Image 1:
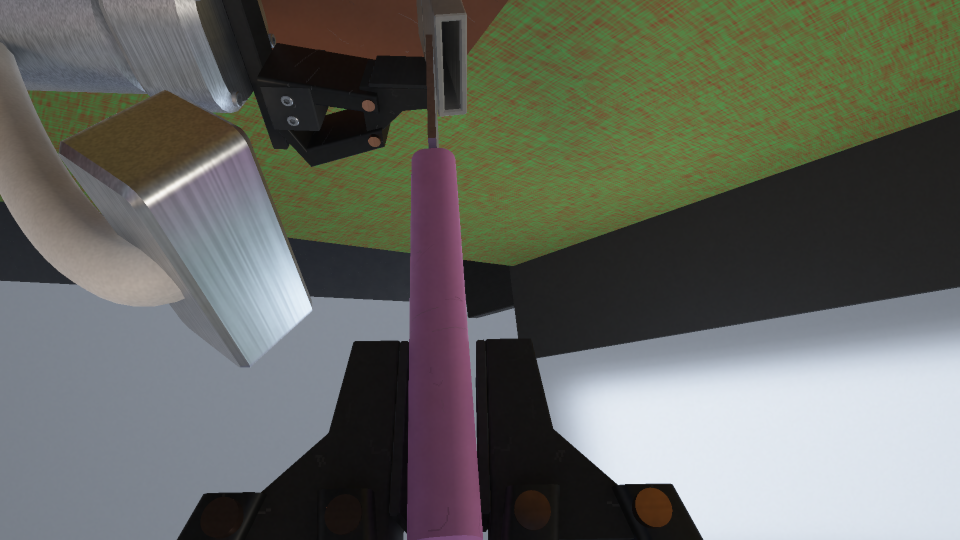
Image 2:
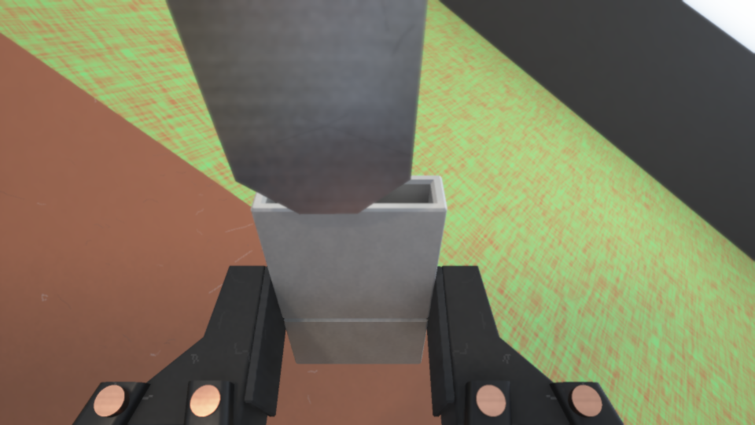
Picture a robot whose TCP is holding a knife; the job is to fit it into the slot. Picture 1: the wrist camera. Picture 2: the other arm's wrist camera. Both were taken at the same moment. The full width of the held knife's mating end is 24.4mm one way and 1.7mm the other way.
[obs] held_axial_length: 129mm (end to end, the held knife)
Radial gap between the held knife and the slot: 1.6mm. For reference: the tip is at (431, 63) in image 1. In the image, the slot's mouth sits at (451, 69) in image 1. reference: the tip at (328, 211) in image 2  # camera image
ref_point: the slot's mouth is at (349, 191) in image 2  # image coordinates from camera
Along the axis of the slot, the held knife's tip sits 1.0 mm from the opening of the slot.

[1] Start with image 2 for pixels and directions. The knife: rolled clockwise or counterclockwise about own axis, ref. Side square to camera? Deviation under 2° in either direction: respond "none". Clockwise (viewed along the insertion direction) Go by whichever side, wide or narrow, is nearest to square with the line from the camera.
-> Clockwise
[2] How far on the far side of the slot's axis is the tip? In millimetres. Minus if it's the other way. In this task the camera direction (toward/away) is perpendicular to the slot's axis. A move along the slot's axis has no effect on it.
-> -5.6
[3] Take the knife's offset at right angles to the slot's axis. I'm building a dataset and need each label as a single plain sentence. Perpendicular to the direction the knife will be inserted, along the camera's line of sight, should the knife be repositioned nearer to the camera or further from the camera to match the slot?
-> It should be repositioned further from the camera.
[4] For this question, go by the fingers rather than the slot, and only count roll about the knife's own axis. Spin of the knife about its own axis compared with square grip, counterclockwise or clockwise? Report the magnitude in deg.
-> 0°
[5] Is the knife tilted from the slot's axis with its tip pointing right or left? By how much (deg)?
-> Right, 1°
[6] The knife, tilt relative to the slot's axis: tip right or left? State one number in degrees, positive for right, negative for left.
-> 1
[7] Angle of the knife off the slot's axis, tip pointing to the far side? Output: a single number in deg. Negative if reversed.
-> 7
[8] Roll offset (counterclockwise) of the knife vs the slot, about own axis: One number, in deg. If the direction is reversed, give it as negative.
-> 1
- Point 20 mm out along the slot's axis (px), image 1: (463, 107)
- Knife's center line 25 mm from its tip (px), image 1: (433, 113)
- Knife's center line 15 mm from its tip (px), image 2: (318, 137)
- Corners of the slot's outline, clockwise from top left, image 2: (270, 181), (430, 181), (433, 201), (264, 201)
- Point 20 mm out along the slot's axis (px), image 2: (343, 78)
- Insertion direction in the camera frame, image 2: [0.00, 0.71, 0.70]
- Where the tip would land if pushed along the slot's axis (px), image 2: (329, 216)
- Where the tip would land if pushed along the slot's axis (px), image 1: (431, 61)
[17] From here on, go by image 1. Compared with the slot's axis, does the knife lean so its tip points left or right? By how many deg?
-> Right, 6°
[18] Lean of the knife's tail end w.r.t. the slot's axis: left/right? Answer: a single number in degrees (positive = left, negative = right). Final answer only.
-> 6
